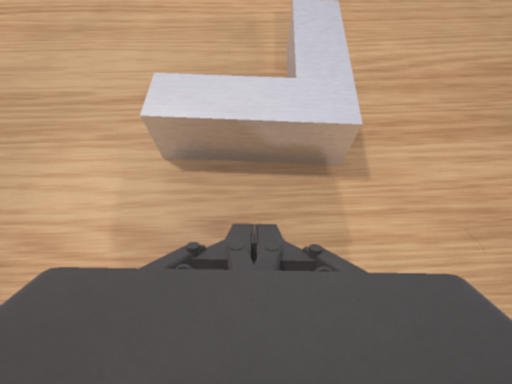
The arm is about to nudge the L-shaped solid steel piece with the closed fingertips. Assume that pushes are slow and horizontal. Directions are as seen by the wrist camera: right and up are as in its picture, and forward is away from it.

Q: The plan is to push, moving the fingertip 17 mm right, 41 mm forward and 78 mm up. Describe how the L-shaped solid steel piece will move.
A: It slides along with almost no turn.

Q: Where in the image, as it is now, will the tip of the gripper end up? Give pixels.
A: (282, 94)

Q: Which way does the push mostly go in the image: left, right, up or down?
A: up

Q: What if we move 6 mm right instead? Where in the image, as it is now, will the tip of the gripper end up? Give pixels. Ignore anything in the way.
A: (268, 235)

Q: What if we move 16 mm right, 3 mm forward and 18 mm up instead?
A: (290, 194)

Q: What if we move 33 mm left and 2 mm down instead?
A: (180, 239)
